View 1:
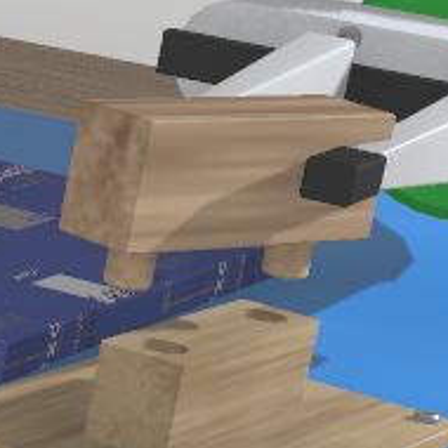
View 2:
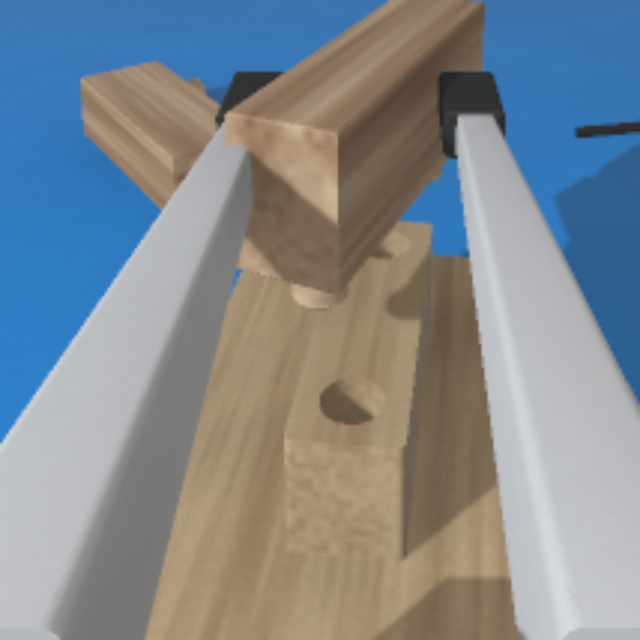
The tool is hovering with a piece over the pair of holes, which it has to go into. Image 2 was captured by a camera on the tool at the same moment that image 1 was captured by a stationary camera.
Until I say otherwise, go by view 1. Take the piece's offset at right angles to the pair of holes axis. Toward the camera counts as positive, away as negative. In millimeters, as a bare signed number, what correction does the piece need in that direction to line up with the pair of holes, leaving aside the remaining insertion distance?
-6.7

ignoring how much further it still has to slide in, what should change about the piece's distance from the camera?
make it farther

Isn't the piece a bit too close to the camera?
Yes

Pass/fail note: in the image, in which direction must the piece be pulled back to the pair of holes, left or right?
Right
